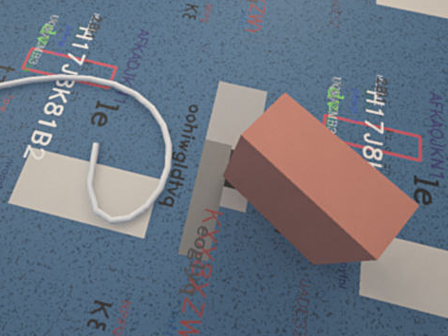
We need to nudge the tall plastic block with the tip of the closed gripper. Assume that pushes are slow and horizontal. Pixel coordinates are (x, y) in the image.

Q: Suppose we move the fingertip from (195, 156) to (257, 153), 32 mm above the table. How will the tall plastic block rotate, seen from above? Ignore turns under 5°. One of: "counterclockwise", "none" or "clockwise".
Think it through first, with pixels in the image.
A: In the image, it goes mostly right.
The center of mass is at (300, 187).
The push's line passes above the center of mass.
Pushing right, above the center of mass, turns it clockwise.
Answer: clockwise
